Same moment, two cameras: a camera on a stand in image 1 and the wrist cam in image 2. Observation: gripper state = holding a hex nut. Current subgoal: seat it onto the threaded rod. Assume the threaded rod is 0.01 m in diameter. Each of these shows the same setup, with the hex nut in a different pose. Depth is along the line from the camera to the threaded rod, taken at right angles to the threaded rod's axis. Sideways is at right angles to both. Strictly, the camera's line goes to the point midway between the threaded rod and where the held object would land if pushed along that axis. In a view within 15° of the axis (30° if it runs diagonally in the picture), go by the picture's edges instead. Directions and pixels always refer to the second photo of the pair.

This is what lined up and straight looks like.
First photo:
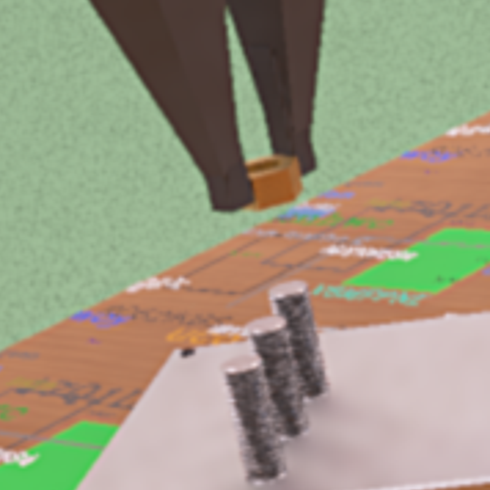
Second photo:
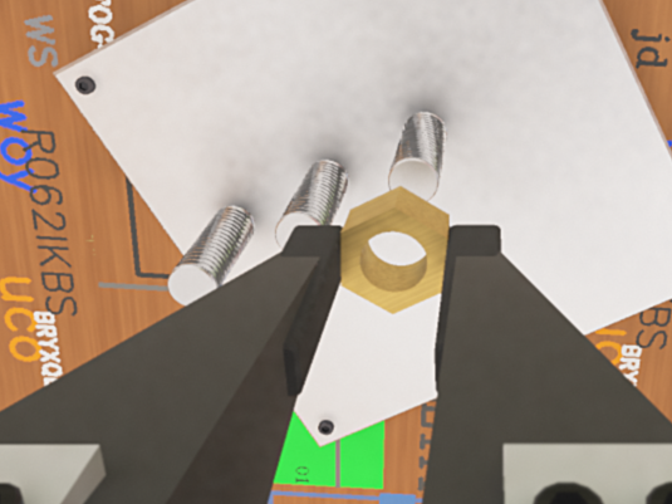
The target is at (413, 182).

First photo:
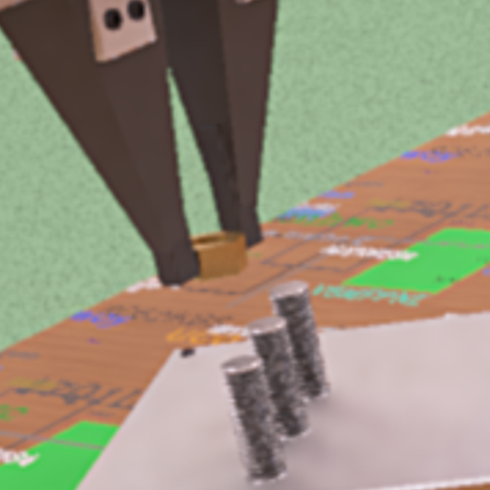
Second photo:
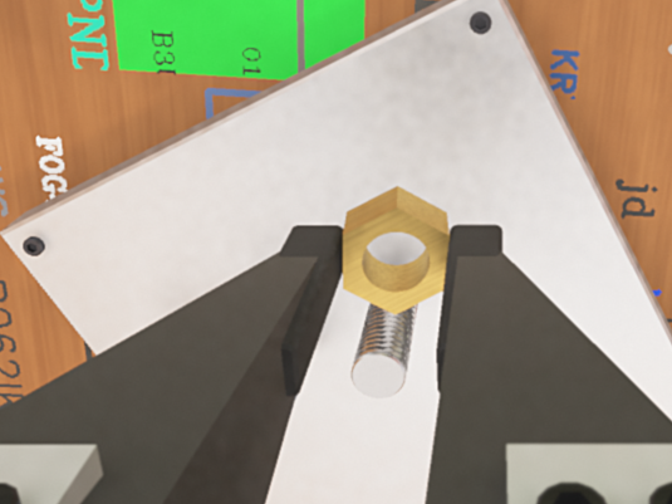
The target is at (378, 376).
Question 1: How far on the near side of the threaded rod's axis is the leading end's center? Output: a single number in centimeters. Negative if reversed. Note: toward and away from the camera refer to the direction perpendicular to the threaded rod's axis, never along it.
2.81
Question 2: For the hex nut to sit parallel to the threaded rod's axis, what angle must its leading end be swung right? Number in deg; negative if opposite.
5.7
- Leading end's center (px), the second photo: (396, 237)
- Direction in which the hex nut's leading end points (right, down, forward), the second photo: [-0.10, -0.35, 0.93]

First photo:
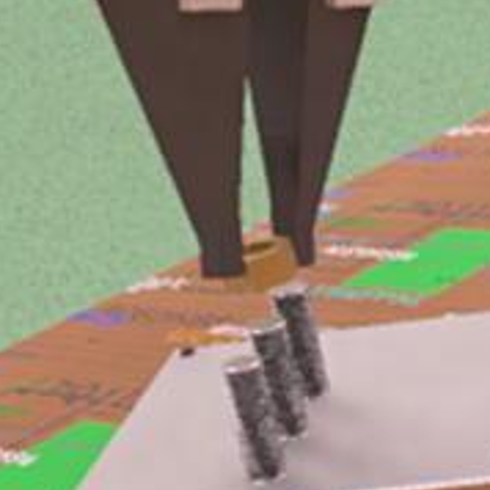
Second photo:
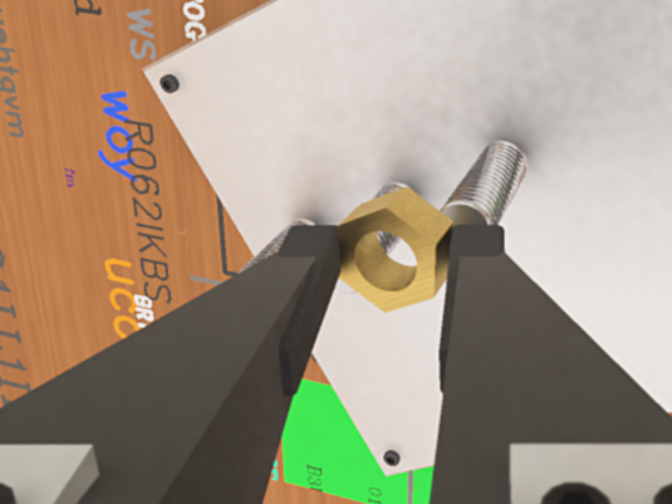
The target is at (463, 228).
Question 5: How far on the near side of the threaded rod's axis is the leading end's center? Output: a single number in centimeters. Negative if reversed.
-0.45
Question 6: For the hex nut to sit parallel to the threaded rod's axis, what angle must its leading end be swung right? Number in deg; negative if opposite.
-2.0
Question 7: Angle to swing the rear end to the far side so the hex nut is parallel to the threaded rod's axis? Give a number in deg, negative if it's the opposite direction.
0.0
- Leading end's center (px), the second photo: (406, 237)
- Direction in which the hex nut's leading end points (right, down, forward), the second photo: [0.28, -0.33, 0.90]

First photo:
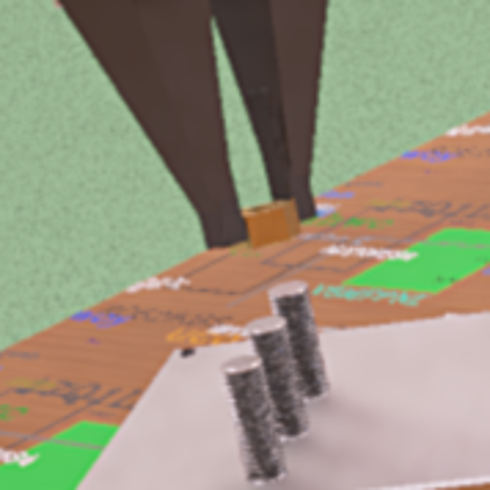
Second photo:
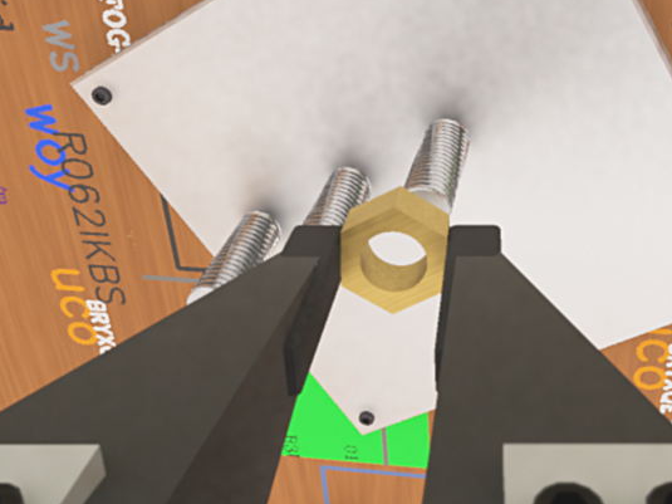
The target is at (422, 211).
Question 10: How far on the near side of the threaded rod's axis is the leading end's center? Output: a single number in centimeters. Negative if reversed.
0.19
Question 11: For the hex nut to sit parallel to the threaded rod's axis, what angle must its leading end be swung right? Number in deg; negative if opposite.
3.1
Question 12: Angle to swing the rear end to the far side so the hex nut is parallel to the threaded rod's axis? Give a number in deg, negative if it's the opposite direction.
8.5
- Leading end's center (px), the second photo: (399, 237)
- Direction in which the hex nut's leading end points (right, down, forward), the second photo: [0.00, -0.34, 0.94]

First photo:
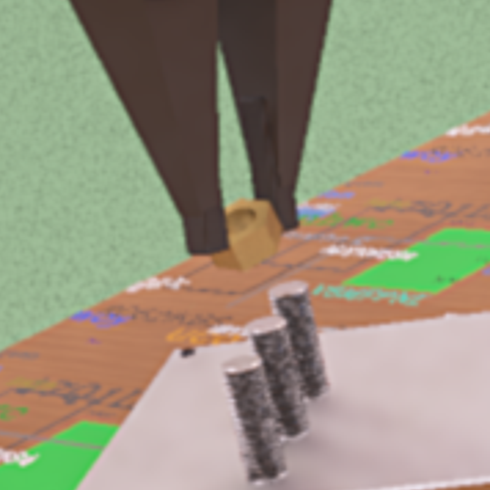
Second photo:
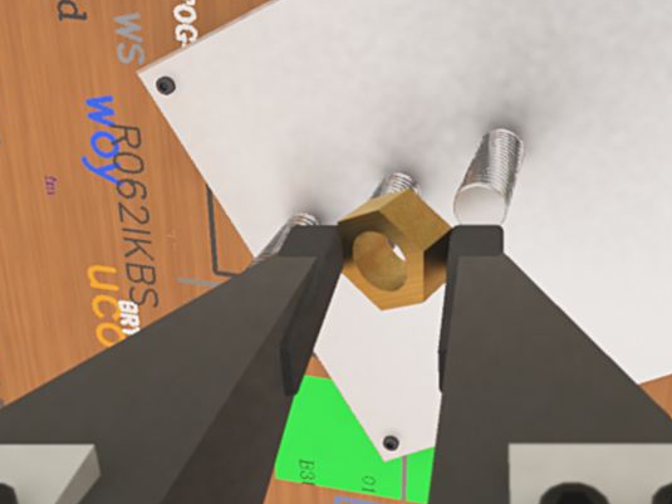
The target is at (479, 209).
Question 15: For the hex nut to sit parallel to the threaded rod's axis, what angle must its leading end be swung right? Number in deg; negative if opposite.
-17.6
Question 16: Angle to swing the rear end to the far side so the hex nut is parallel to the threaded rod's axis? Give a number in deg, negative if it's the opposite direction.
-10.4
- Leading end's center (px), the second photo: (410, 237)
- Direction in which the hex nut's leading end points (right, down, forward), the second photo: [0.48, -0.35, 0.80]
